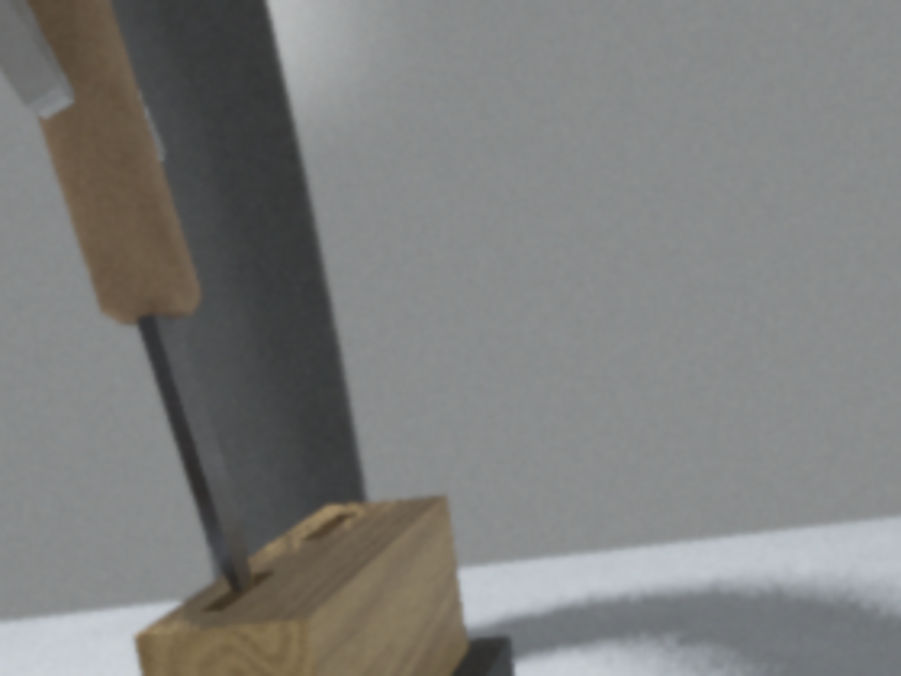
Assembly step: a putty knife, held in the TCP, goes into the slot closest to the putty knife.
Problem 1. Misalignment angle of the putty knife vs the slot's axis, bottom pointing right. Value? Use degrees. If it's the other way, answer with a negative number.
7
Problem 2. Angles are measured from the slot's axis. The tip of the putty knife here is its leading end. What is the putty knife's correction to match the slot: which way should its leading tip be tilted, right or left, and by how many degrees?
Left, 7 degrees
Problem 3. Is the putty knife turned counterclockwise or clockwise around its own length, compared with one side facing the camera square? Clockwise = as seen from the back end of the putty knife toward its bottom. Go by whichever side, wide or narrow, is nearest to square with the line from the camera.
clockwise
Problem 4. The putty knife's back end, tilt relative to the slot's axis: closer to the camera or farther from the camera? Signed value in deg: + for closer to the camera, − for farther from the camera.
-4
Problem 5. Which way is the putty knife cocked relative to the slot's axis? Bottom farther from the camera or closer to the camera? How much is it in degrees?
closer, 4 degrees
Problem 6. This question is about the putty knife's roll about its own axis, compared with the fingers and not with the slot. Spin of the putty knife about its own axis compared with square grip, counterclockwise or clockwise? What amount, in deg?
counterclockwise, 12 degrees
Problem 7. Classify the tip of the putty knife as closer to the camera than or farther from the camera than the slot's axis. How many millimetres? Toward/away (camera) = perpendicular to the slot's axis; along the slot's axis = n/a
Hard to tell from this view: somewhere between 8.0 mm closer and 3.0 mm farther. A closer look or another angle would help.
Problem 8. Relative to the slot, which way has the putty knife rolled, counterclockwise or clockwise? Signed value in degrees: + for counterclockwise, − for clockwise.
13
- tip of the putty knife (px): (242, 585)
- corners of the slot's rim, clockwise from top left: (196, 613), (253, 573), (277, 570), (223, 610)
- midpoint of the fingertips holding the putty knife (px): (104, 137)
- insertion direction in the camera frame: [0.11, 0.96, 0.26]
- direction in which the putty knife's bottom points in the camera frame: [0.25, 0.95, 0.21]
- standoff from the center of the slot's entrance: 1.9 mm
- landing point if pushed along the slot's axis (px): (245, 598)
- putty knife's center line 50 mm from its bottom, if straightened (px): (177, 218)
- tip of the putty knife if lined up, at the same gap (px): (237, 578)
